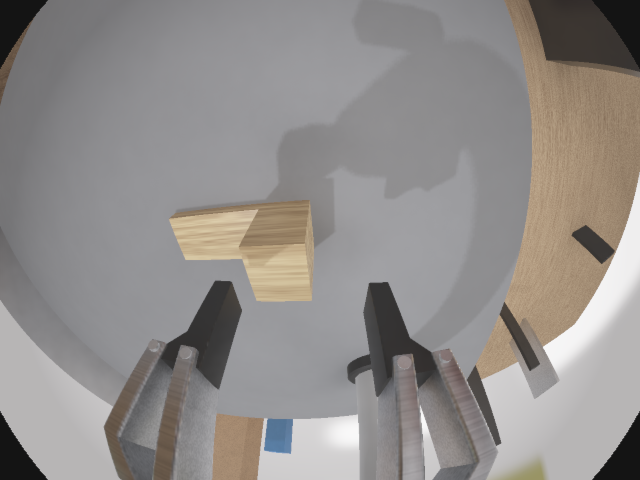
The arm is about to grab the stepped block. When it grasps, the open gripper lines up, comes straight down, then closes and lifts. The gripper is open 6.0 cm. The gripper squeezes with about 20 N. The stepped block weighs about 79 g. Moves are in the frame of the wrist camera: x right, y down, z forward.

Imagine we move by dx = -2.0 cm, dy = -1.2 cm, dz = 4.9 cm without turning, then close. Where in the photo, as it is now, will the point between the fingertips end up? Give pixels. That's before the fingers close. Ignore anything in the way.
[277, 263]

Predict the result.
It's held firmly, and lifts cleanly.

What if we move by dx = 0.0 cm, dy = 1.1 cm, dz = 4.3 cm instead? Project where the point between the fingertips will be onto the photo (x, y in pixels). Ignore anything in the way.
[305, 299]

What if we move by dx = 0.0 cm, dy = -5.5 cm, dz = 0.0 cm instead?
[299, 178]

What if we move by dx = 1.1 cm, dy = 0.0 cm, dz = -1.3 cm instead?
[323, 308]

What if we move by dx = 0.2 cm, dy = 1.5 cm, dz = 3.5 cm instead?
[308, 308]

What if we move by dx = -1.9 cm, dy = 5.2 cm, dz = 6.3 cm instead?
[283, 341]

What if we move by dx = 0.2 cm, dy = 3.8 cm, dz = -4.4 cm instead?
[298, 434]

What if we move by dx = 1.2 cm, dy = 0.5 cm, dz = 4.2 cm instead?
[324, 290]

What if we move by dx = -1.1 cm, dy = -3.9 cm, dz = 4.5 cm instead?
[289, 221]
